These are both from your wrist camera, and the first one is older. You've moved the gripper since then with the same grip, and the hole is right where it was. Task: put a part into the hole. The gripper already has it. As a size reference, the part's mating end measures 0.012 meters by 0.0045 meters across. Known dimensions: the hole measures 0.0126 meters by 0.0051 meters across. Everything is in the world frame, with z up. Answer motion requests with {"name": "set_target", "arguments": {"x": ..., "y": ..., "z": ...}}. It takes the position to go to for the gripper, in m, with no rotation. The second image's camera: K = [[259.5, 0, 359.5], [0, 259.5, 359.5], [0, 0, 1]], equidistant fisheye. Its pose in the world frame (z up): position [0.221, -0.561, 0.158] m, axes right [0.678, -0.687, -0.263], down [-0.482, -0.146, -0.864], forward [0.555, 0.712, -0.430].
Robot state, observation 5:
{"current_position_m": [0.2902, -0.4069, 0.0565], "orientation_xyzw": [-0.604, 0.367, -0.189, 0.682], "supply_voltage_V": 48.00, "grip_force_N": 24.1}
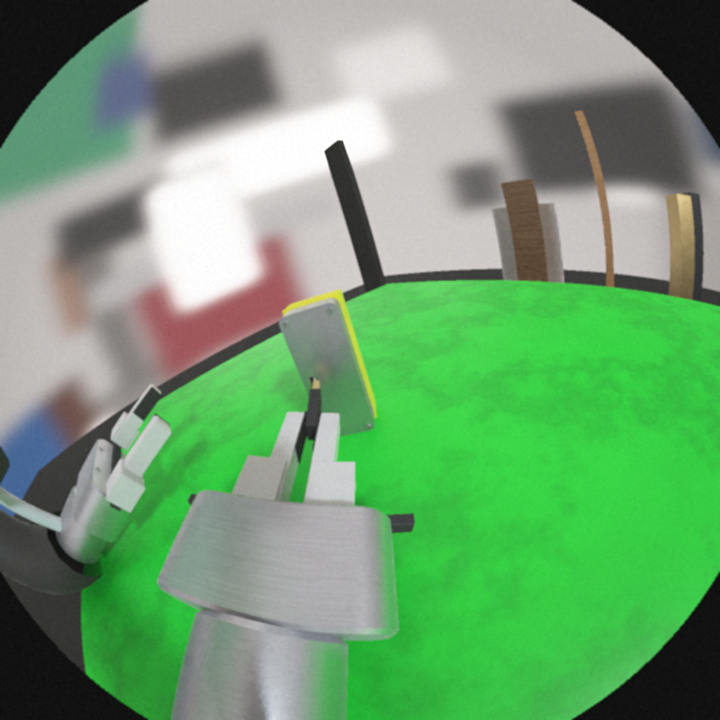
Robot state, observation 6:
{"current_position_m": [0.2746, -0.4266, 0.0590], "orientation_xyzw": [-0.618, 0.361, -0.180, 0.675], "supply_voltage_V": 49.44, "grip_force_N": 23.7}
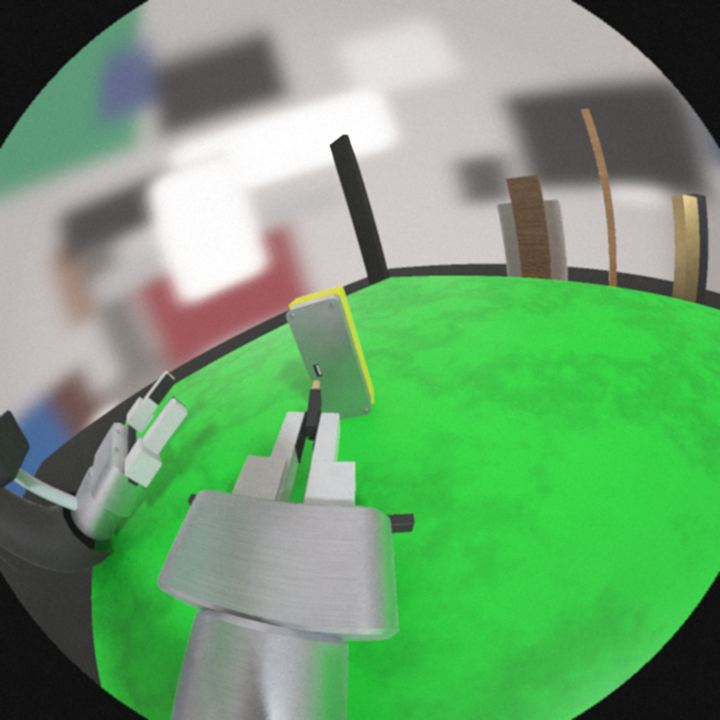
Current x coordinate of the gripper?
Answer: 0.2746

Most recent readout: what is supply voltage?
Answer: 49.44 V

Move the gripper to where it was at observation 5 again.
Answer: {"name": "set_target", "arguments": {"x": 0.2902, "y": -0.4069, "z": 0.0565}}
